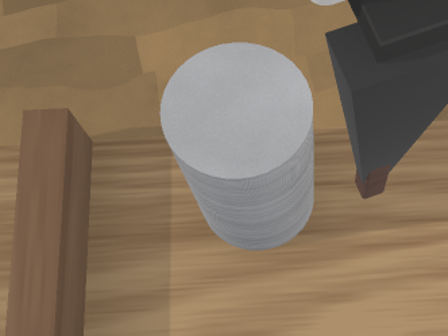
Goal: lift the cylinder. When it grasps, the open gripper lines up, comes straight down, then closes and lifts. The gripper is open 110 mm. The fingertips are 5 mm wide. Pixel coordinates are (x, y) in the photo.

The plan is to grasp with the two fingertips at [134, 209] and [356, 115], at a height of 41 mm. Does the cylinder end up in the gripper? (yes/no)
yes
